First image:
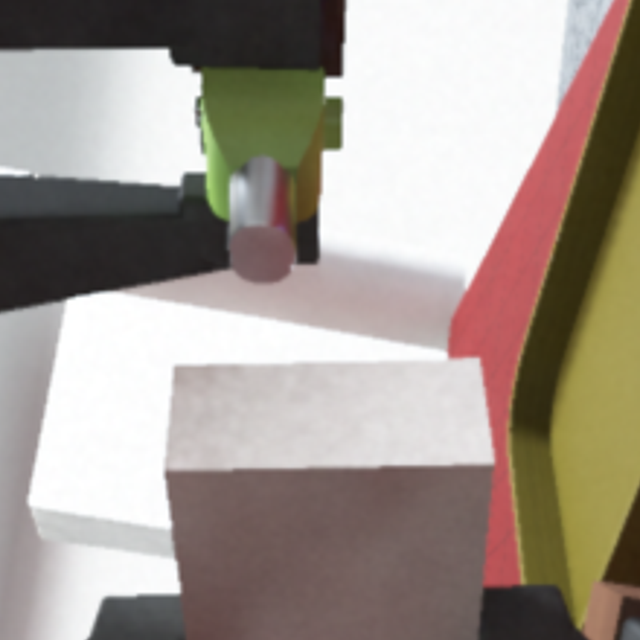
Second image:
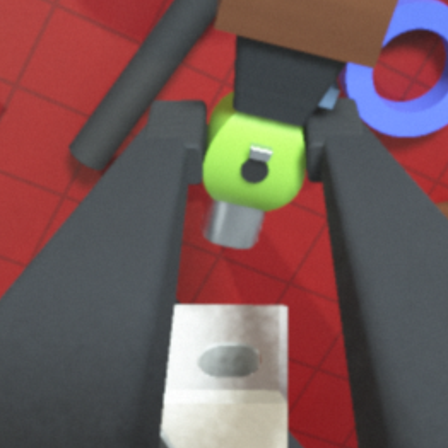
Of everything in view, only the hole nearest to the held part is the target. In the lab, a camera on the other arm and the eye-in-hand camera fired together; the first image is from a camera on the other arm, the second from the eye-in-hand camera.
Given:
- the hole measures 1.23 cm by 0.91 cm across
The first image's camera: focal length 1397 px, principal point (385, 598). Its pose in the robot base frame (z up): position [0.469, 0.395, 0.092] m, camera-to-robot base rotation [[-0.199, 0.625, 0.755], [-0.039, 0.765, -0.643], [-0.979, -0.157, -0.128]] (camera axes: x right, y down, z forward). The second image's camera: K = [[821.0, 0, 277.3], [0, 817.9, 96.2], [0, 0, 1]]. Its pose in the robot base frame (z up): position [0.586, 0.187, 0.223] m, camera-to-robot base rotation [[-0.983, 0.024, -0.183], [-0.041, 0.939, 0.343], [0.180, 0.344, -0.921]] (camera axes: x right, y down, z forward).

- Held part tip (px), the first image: (261, 255)
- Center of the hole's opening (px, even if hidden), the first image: (285, 444)
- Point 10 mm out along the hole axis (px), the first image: (286, 381)
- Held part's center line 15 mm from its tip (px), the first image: (263, 157)
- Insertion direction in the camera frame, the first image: [0.04, 0.74, -0.67]
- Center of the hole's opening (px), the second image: (229, 359)
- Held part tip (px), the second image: (228, 235)
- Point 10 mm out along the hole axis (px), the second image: (228, 320)
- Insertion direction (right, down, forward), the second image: [0.00, 0.91, 0.42]
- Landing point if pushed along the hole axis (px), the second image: (232, 369)
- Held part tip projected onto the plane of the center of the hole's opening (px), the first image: (256, 439)

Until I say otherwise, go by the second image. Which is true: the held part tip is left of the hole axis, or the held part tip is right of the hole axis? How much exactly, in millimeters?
0.5 mm right

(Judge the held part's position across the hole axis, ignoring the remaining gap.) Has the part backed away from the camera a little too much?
No

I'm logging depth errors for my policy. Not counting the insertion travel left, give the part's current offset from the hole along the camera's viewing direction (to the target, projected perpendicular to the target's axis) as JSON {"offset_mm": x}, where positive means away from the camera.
{"offset_mm": -2.9}

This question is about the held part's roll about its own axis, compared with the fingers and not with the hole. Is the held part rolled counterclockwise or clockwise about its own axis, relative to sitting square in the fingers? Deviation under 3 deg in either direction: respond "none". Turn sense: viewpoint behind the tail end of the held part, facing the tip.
none

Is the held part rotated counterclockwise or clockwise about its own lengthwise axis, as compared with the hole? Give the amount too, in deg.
2 deg counterclockwise

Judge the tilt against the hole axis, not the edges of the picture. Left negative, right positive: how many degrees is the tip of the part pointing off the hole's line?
-16°

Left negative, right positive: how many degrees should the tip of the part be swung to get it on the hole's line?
16°
